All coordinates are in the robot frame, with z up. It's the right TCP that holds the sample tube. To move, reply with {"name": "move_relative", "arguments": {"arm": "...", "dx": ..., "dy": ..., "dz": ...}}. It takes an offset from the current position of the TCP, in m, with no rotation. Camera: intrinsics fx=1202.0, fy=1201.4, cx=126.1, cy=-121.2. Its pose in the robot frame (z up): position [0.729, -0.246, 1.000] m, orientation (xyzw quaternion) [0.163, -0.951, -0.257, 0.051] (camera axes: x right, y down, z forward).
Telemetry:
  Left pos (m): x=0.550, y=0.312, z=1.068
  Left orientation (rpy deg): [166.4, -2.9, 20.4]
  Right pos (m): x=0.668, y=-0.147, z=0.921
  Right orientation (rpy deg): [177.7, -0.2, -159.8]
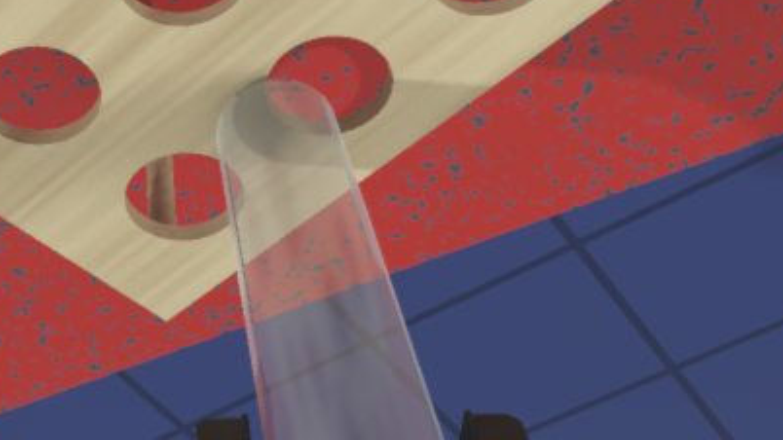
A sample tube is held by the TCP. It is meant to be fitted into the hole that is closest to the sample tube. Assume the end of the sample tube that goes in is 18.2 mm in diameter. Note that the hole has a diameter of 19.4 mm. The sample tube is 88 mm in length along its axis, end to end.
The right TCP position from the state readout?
x=0.668, y=-0.147, z=0.921
